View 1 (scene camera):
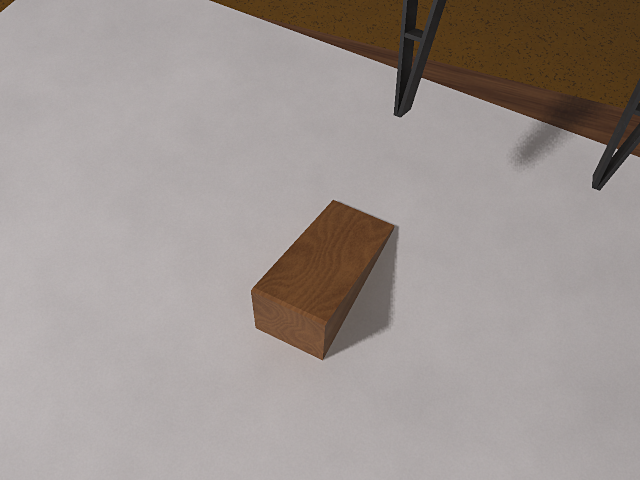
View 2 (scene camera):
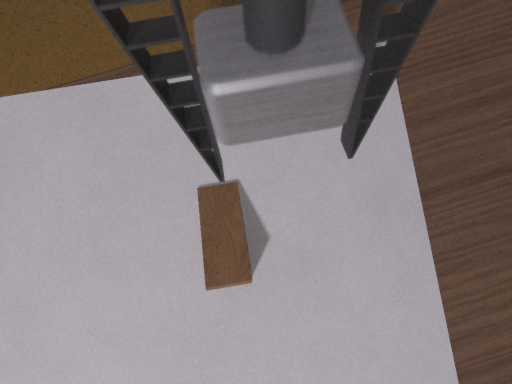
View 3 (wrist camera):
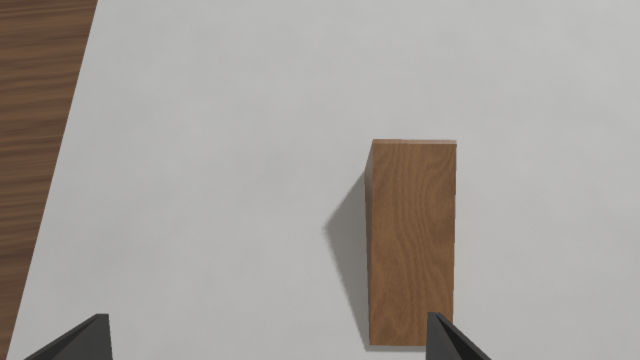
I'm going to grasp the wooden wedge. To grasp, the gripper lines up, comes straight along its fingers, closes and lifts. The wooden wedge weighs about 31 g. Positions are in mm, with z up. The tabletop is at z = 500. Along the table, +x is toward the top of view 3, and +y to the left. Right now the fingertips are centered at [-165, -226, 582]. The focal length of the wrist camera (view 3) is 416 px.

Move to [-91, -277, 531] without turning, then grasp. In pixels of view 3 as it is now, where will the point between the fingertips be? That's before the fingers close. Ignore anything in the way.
[413, 150]

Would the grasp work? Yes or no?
Yes

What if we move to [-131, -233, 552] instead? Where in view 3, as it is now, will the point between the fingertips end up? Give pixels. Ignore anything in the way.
[302, 233]

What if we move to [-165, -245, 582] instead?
[347, 343]

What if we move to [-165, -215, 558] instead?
[240, 342]

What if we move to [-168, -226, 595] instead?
[261, 358]
